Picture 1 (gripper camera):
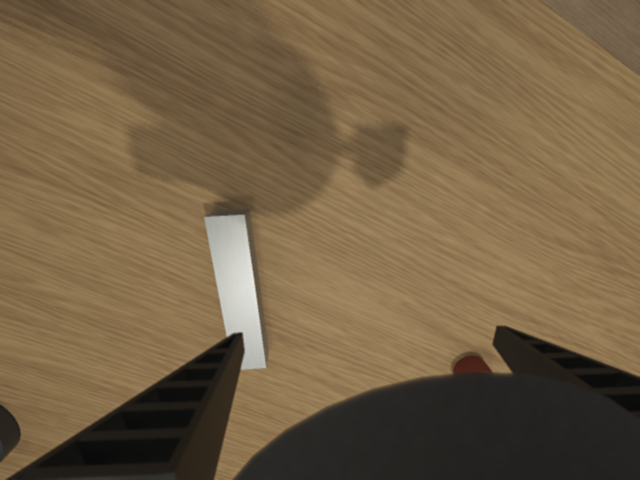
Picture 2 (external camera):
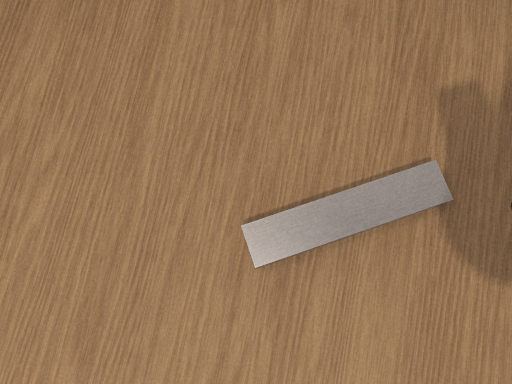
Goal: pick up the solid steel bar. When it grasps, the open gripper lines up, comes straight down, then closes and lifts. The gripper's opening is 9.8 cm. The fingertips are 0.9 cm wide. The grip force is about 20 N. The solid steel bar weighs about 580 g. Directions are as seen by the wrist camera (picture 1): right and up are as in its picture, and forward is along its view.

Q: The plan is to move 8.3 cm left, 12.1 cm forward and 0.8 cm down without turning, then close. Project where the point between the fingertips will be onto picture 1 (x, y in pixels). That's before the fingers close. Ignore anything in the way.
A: [242, 296]

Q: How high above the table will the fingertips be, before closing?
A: 1.1 cm

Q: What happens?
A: It's held firmly, and lifts cleanly.

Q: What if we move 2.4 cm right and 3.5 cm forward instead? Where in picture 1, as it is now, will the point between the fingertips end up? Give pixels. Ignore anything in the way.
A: [404, 314]

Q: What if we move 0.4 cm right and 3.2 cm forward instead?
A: [368, 315]

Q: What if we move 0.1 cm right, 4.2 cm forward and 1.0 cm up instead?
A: [358, 293]

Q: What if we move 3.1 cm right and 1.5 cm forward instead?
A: [435, 326]

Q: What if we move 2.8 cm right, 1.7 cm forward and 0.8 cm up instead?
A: [426, 308]

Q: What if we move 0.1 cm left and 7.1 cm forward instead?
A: [348, 299]
